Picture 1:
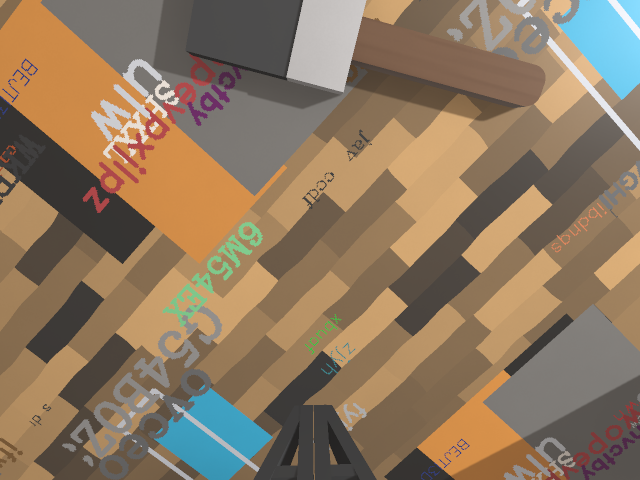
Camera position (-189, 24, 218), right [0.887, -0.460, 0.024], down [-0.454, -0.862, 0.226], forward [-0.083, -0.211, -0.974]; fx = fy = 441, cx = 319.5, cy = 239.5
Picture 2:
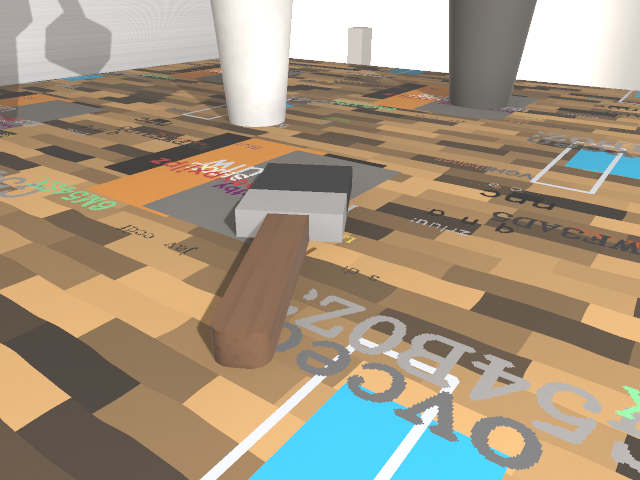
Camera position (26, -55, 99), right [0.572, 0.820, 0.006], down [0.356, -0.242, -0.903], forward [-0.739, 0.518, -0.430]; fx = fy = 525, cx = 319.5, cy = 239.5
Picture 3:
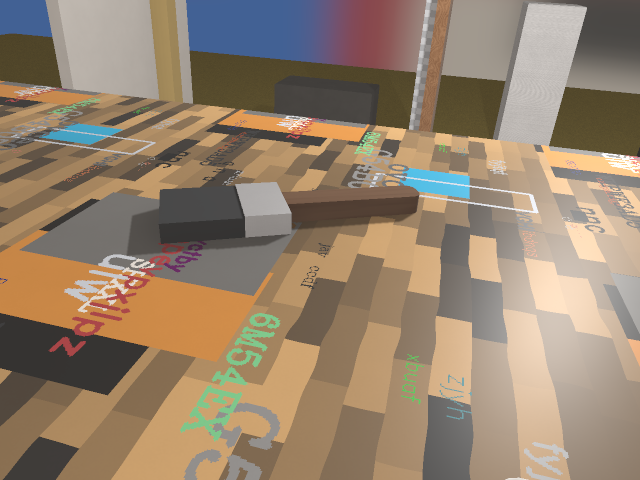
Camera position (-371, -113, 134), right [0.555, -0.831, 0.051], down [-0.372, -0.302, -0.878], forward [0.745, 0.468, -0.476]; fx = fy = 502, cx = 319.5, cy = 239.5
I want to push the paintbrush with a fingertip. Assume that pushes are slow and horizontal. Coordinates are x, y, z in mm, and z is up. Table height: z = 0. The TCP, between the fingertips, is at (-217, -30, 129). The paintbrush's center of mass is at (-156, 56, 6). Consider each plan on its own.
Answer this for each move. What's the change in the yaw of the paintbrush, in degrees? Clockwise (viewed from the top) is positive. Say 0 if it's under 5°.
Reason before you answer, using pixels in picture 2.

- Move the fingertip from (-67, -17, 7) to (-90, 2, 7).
Center of mass: (291, 220)
Path: (229, 406) to (253, 333)
The line of the push goes through the center of mass.
That leaves almost no lever to turn it.
Answer: 0

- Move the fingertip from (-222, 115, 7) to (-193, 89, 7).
Center of mass: (291, 220)
Path: (315, 160) to (306, 182)
The line of the push goes through the center of mass.
That leaves almost no lever to turn it.
Answer: 0
